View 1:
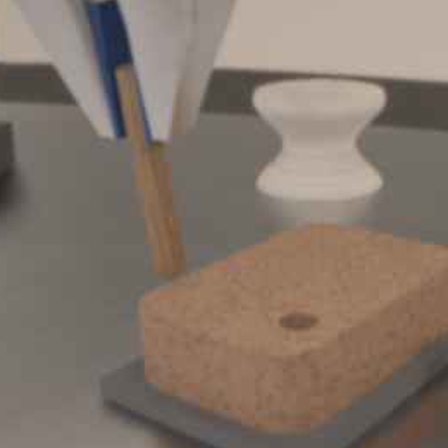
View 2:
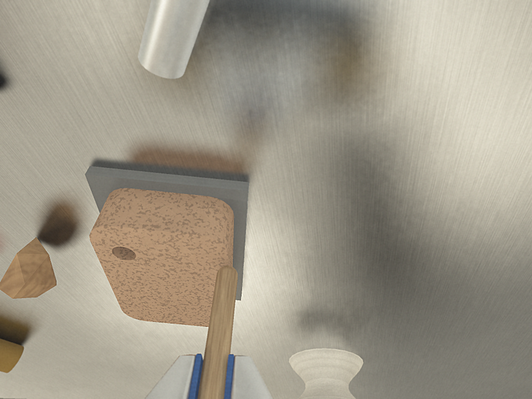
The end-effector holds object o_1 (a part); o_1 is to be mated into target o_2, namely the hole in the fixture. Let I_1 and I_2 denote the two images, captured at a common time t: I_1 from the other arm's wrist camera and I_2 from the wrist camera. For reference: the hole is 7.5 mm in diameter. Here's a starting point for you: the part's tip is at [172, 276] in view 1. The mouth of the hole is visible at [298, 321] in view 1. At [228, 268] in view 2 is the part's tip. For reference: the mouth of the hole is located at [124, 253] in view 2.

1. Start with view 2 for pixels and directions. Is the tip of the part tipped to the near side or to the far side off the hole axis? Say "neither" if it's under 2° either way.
far side
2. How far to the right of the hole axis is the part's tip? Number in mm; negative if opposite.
+32.4
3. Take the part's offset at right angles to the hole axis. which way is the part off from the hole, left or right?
right
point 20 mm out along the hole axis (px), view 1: [295, 215]
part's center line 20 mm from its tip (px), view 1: [154, 184]
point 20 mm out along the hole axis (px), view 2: [100, 313]
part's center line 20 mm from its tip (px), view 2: [221, 324]
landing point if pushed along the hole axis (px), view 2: [228, 265]
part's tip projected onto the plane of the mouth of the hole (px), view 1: [173, 280]
